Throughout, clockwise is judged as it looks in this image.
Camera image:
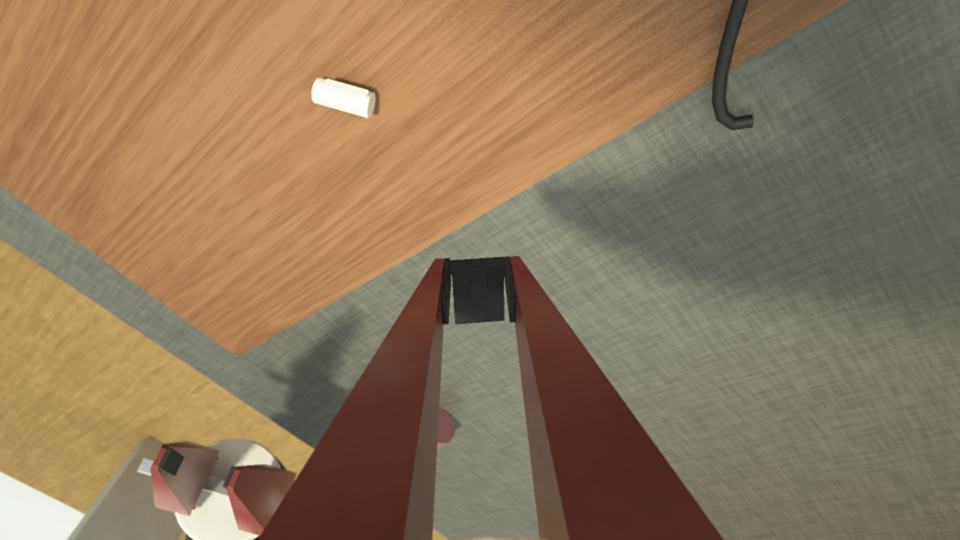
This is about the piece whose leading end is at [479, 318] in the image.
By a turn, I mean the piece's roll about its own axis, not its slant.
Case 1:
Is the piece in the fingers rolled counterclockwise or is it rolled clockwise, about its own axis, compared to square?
counterclockwise
